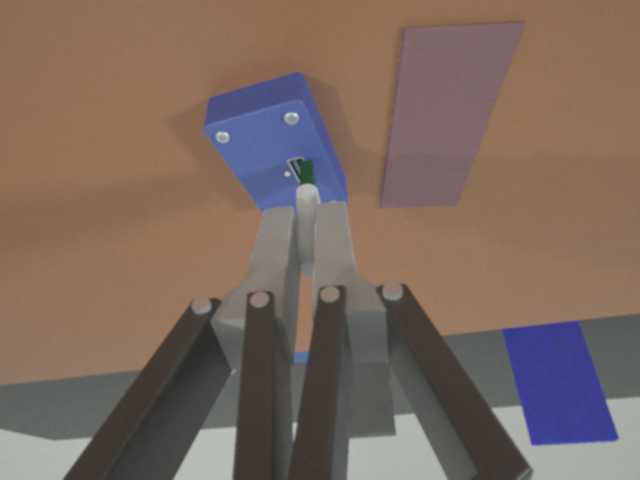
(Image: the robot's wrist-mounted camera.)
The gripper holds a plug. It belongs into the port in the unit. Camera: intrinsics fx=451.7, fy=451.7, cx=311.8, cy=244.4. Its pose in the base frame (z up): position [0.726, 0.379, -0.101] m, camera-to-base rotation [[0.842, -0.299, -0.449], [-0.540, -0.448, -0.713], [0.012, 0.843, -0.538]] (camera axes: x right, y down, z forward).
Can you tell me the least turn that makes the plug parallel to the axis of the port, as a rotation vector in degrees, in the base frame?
[0, 0, 0]

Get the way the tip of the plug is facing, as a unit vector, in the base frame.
[0.00, 0.00, -1.00]

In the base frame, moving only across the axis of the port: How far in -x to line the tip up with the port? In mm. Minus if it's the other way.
3.5

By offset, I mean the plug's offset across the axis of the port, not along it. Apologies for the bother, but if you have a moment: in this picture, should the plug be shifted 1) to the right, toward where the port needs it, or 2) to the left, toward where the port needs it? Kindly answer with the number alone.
2

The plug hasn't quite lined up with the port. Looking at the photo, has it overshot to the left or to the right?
It has overshot to the right.

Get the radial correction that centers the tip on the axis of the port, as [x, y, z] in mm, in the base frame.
[-3.5, -0.2, 0.0]

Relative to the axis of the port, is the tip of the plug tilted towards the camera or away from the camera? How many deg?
0°

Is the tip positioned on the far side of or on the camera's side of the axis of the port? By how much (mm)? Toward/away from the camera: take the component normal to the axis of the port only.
2.0 mm to the camera's side

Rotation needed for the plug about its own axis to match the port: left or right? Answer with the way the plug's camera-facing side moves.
Left

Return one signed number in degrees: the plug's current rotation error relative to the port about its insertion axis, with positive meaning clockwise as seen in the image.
10

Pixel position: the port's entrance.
[300, 170]

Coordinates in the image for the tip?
[308, 171]

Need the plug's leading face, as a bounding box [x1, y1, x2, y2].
[299, 159, 316, 182]

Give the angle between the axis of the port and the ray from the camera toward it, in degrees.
48

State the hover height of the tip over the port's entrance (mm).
2.3

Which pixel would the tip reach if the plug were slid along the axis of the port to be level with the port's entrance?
[308, 166]

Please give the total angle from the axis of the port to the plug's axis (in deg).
0
